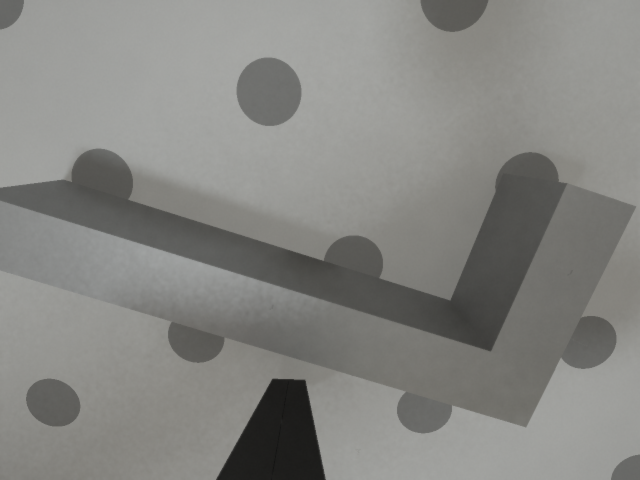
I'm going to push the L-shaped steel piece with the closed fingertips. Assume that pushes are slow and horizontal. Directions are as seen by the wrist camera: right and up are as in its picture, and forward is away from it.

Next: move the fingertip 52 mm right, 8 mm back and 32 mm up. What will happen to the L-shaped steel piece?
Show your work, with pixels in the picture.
The push goes from (289, 390) to (458, 295).
In the picture, it goes mostly right.
The center of mass is at (329, 285). Projected to the push's height, it's at (329, 274).
The push's line passes below the center of mass.
Pushing right, below the center of mass, turns it counterclockwise.
Answer: It slides, and turns counterclockwise by about 15° (seen from above).
